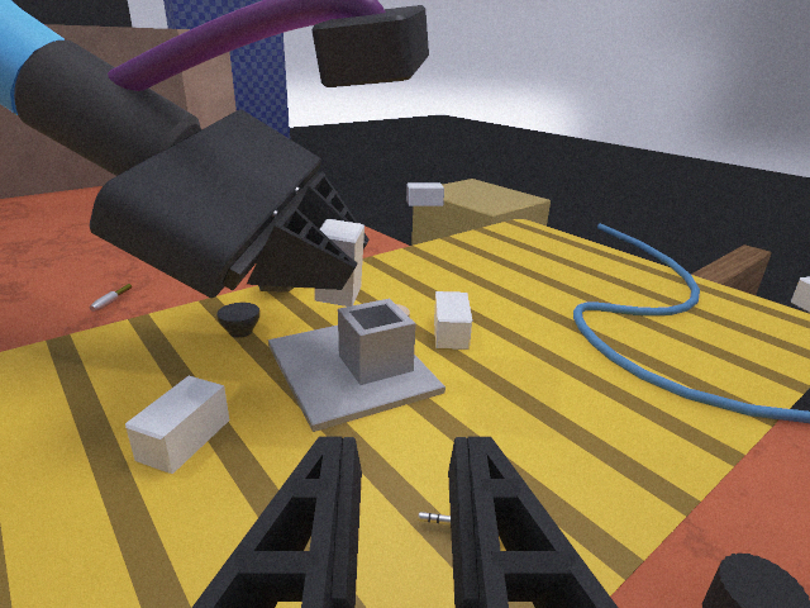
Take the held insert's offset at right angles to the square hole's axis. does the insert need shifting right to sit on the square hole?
yes
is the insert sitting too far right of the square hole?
no
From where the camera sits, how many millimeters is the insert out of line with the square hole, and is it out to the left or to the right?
22 mm, to the left
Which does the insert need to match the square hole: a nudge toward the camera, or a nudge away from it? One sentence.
It needs a nudge toward the camera.
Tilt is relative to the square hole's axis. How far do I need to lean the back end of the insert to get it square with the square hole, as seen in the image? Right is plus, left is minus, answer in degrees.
-3°
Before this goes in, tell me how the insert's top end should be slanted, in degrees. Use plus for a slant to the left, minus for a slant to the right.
+3°
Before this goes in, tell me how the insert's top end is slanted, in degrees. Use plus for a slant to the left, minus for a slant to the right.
-3°
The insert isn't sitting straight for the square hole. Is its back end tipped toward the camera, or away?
Toward
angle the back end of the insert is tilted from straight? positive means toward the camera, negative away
+7°
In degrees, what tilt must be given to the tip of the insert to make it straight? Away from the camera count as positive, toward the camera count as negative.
-7°
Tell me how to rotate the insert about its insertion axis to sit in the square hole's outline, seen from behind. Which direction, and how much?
Counterclockwise, 35 degrees
